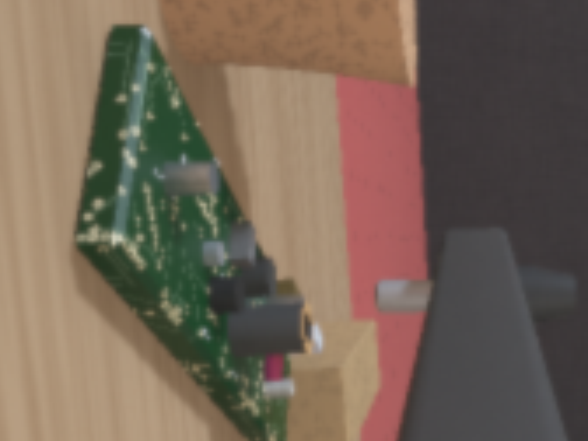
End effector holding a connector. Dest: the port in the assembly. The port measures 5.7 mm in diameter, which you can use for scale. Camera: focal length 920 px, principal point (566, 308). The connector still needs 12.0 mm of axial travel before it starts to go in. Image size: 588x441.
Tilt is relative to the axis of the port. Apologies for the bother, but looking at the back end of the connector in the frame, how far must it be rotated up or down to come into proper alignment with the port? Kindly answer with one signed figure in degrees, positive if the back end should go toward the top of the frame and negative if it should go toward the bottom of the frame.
+2°
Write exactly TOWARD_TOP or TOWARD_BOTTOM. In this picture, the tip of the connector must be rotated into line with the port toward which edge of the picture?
TOWARD_BOTTOM
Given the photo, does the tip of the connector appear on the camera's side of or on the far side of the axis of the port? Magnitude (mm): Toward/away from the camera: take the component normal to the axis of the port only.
Can't tell exactly from this view: probably between 14.0 mm to the camera's side and 1.0 mm to the camera's side. I'd look again from closer, or from another side.
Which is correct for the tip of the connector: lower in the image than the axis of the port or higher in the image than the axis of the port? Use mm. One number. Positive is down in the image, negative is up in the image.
-4.8
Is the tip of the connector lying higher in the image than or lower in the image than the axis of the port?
higher
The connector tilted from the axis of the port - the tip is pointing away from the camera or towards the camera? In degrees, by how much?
away, 4 degrees
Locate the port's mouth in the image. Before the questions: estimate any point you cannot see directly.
(307, 328)
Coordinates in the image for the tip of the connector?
(376, 296)
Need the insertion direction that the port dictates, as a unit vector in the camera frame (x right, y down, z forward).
[-1.00, 0.05, -0.08]
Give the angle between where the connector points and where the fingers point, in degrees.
85 degrees
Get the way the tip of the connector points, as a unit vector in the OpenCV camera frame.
[-1.00, 0.01, -0.01]
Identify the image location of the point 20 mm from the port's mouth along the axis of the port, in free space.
(427, 322)
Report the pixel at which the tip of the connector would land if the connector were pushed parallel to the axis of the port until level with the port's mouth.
(302, 299)
